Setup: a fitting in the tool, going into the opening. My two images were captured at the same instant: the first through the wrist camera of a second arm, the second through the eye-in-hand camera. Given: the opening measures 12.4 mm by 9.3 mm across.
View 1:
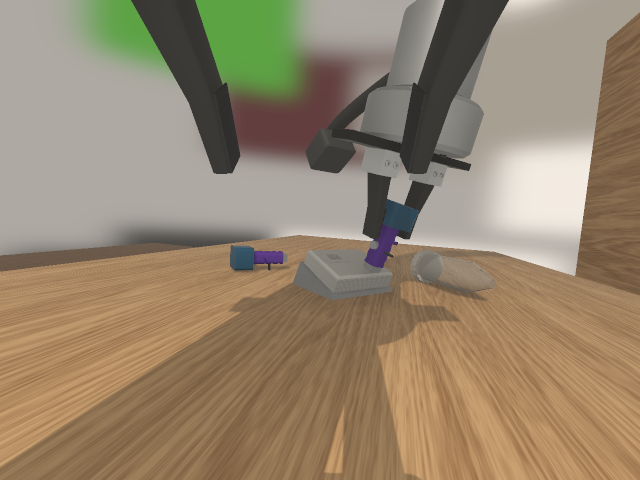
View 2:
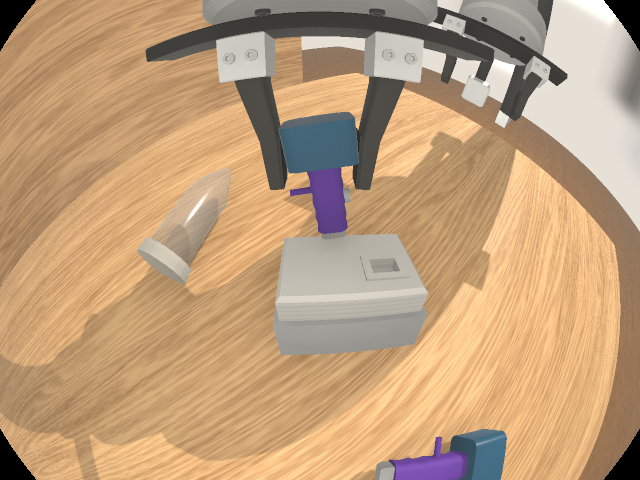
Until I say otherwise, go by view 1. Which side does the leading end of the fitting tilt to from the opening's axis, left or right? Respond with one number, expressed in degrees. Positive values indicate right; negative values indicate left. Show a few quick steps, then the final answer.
Leading end at [371, 270]
50 mm back along its center line: [395, 213]
If it were straight, that would be at [393, 214]
The difference has a component of 2.4 px right
At about 1.31 px/mm, that's 2.4 / 1.31 = 1.8 mm
Its tail end leans asin(1.8 / 50) = 2° that way, so its leading end points left
=> -2

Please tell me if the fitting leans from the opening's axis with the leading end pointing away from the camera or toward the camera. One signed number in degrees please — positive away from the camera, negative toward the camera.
-8

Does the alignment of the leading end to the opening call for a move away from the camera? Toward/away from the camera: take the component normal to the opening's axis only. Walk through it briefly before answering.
View 1: leading end at [371, 270], opening at [334, 256]
View 2: leading end at [333, 233], opening at [384, 265]
Let g be the gap along the axis, d the offset away from view 1's camera, and s the offset to the right in view 1
s ≈ 32.6 mm
In view 1 it looks -0.6 mm out along the axis: 0.92 g + 0.39 d - 0.03 s = -0.6
In view 2 it looks 10.8 mm out along the axis: 0.78 g - 0.57 d + 0.27 s = 10.8
Solving: g = 1.2 mm, d = -1.9 mm
=> Yes

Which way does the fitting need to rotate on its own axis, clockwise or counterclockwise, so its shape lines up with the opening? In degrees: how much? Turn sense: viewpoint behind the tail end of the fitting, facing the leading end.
Counterclockwise, 2°
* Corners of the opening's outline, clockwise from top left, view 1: [325, 254], [336, 253], [342, 259], [331, 259]
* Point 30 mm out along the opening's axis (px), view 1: [344, 224]
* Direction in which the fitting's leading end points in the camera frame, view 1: [-0.34, 0.91, 0.22]
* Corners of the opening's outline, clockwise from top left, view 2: [368, 259], [394, 257], [400, 271], [373, 273]
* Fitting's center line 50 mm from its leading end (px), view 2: [319, 138]
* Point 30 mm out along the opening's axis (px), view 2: [395, 203]
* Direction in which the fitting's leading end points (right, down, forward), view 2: [0.15, 0.77, 0.62]
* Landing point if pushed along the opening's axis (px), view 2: [333, 235]
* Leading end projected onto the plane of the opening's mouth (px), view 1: [370, 271]
